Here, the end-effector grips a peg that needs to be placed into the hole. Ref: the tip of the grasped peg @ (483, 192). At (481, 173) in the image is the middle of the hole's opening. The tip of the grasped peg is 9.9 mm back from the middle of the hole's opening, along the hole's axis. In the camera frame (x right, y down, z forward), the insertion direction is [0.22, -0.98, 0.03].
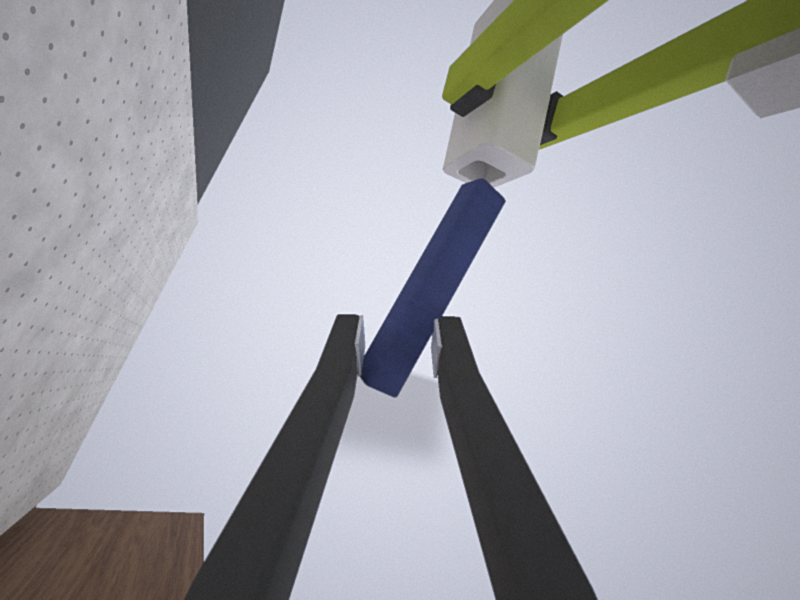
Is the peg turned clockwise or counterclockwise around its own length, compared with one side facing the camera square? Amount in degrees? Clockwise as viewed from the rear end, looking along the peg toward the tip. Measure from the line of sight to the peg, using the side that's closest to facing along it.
28° clockwise
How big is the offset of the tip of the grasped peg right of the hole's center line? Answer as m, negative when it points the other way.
0.003
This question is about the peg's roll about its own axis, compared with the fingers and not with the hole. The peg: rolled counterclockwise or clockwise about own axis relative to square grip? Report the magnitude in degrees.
27° clockwise
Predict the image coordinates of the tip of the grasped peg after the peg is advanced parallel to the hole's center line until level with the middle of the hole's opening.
(488, 168)
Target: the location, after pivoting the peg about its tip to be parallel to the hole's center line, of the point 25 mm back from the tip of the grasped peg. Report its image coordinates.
(470, 252)
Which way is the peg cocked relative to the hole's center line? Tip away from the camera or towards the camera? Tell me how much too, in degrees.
6° away
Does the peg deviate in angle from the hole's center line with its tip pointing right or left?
Right
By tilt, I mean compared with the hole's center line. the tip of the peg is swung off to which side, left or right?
right
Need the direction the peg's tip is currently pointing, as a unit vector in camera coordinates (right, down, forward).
[0.49, -0.87, 0.07]
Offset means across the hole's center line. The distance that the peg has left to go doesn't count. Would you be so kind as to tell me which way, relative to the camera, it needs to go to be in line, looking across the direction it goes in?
Away from the camera
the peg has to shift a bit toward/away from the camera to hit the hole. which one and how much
away, 5 mm
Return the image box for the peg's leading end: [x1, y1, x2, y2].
[461, 177, 506, 204]
